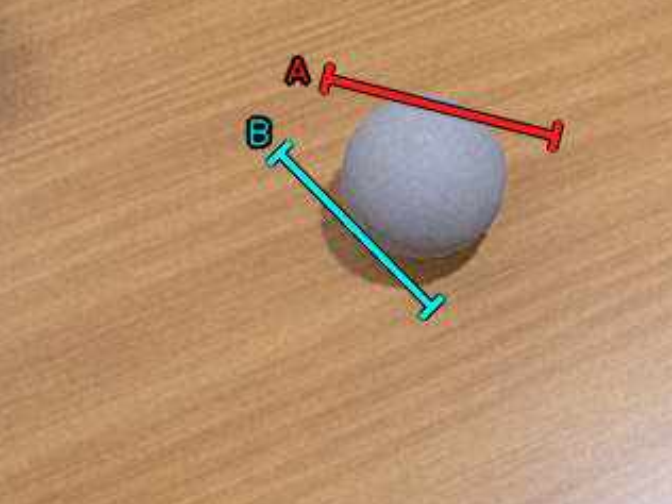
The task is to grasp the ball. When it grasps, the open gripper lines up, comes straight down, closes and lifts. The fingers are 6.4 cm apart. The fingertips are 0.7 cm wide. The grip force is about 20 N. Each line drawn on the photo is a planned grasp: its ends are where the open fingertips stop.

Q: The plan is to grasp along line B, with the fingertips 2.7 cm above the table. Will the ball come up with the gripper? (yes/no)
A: no
